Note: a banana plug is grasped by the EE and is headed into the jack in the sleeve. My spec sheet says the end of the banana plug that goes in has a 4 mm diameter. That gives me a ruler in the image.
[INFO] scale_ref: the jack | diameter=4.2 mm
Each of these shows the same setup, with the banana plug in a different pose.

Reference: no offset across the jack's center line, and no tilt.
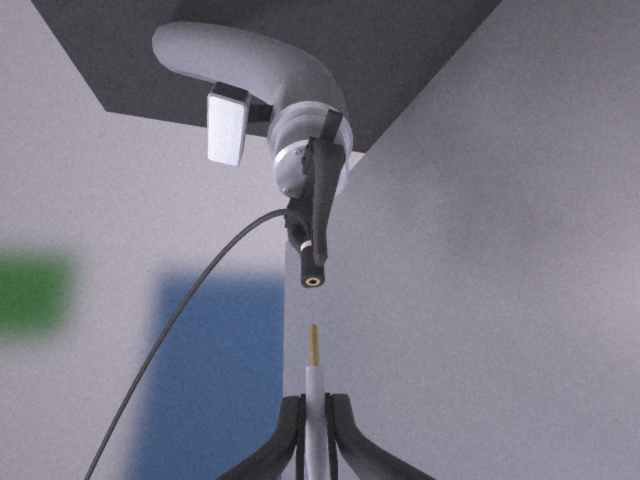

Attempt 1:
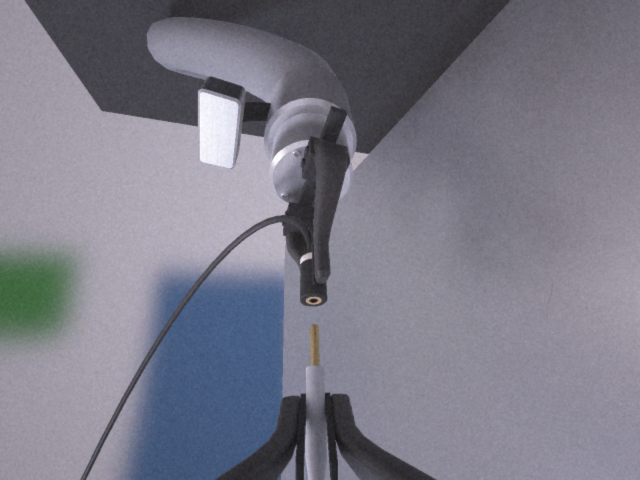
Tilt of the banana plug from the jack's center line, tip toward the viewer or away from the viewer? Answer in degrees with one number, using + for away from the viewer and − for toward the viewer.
0.0
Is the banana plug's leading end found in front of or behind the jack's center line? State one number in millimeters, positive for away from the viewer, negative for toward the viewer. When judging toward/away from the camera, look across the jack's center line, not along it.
8

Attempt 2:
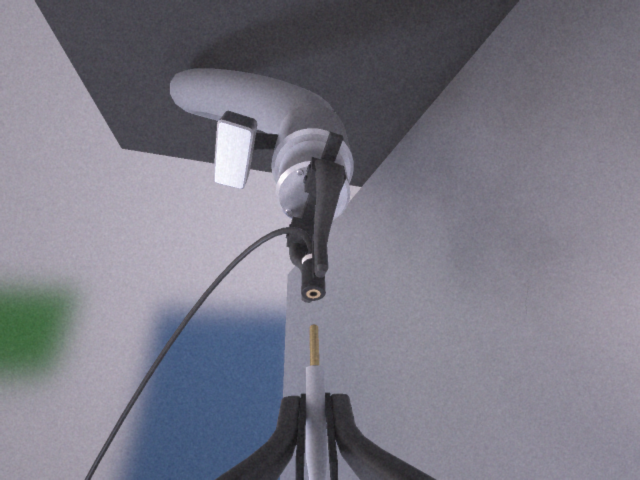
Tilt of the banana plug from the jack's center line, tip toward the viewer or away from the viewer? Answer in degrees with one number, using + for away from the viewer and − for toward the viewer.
-7.5
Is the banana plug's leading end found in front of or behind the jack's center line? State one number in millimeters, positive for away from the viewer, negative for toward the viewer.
0

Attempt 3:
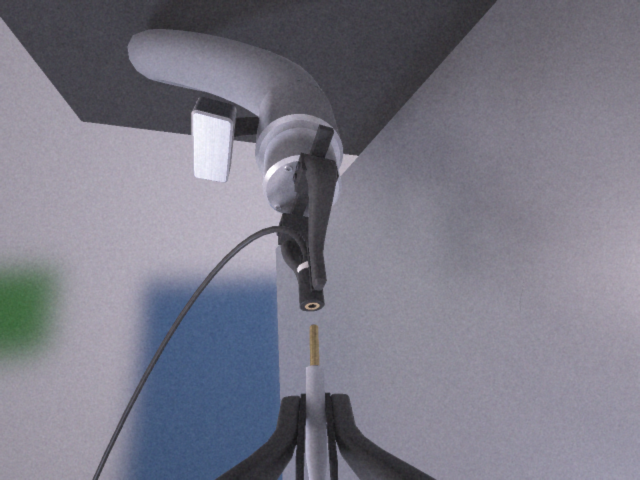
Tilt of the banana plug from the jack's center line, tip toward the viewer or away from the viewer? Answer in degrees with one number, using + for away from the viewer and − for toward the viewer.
0.0
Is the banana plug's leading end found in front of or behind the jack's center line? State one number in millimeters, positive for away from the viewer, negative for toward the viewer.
-4

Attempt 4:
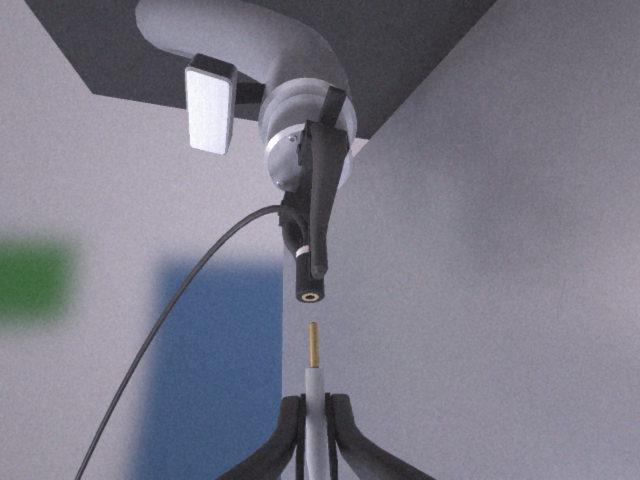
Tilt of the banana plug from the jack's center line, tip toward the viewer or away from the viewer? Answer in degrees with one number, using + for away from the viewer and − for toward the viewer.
-8.5
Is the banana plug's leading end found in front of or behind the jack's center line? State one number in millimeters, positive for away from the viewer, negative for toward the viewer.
10

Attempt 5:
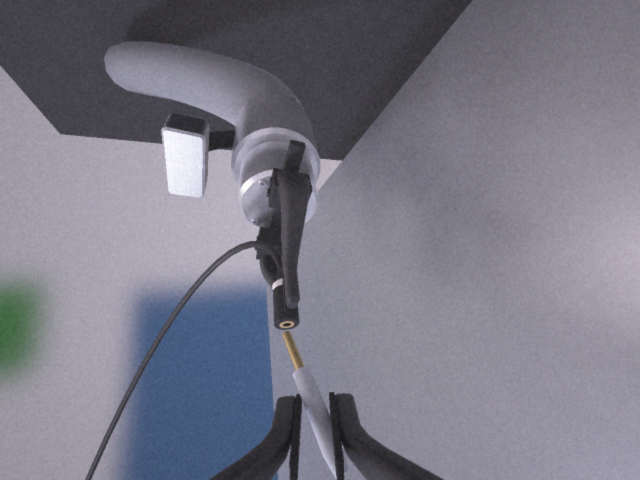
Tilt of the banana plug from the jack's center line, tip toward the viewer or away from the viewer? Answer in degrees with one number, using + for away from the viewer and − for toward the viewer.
3.7
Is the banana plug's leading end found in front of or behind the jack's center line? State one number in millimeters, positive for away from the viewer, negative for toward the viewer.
-6

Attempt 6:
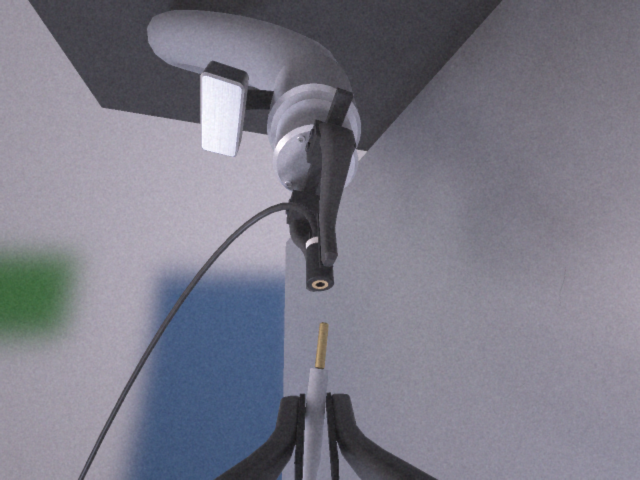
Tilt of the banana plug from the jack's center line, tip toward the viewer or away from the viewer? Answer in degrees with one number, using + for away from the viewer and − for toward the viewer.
-13.9
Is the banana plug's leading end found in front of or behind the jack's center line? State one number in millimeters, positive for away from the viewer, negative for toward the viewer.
9

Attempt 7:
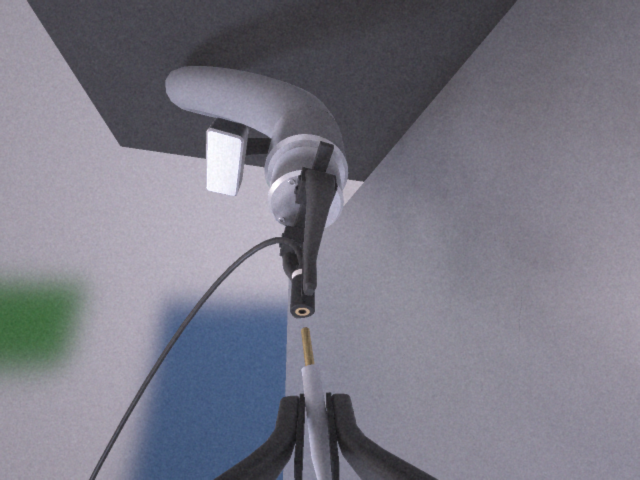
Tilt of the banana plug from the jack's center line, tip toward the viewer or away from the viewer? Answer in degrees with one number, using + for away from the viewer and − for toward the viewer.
0.5
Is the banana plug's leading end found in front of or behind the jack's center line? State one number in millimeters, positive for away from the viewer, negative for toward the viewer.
-3
